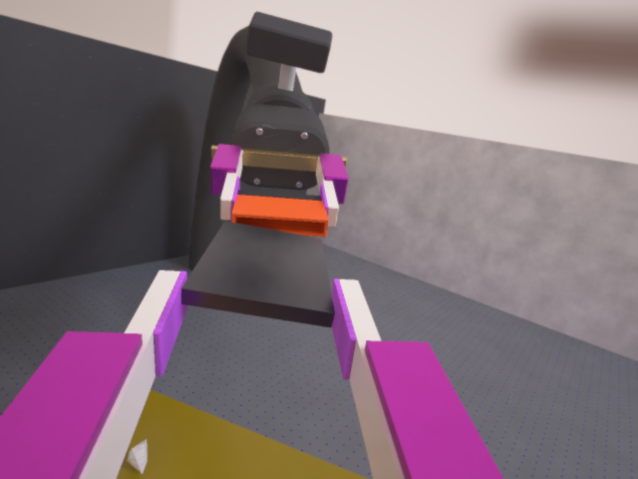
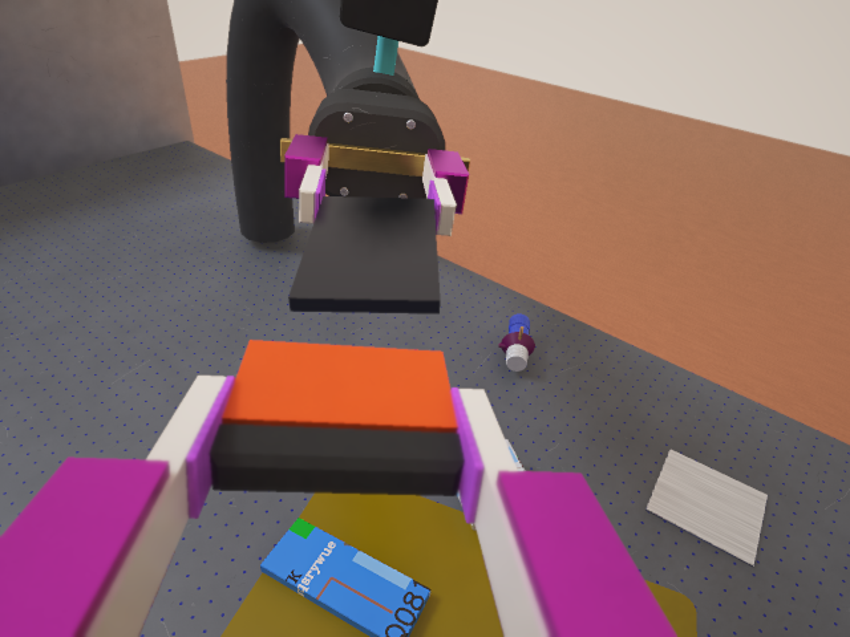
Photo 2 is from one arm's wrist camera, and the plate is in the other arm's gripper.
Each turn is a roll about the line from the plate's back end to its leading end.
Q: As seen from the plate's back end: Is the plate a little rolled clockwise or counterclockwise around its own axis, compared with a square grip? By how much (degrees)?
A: 5.9 degrees clockwise

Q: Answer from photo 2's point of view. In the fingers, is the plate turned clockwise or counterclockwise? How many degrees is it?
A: 5.9 degrees counterclockwise

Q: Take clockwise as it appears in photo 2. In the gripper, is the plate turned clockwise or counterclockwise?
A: counterclockwise

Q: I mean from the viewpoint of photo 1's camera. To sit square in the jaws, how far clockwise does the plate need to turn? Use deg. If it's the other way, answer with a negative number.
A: -5.9
